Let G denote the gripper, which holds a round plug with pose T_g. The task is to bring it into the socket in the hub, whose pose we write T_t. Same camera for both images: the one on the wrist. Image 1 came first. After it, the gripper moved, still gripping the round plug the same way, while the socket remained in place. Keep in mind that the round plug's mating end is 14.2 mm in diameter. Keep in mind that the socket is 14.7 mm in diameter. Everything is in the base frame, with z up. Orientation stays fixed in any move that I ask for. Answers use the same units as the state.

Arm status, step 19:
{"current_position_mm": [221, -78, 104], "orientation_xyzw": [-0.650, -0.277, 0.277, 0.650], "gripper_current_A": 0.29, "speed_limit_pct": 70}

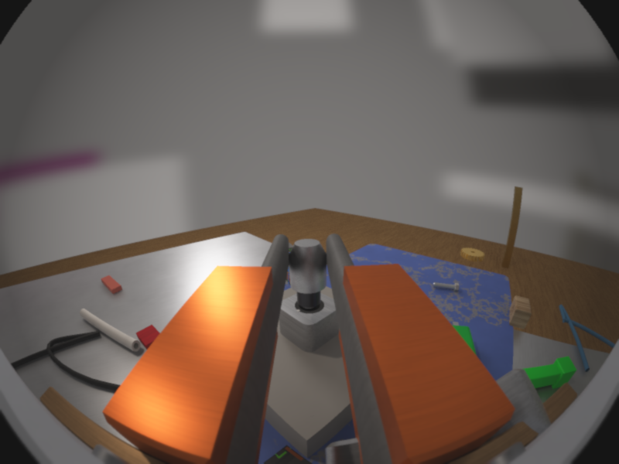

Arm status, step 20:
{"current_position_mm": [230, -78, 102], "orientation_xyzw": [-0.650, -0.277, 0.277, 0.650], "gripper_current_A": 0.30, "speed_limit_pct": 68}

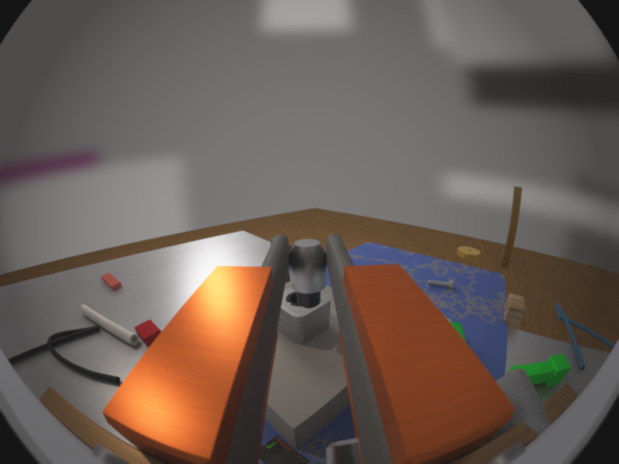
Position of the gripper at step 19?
[221, -78, 104]
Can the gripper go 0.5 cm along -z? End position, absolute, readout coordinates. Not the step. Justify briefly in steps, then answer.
Now at [230, -78, 102]
Move by [0, 0, -5]
x: 230 + 0 = 230
y: -78 + 0 = -78
z: 102 - 5 = 97
=> [230, -78, 97]
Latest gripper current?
0.30 A
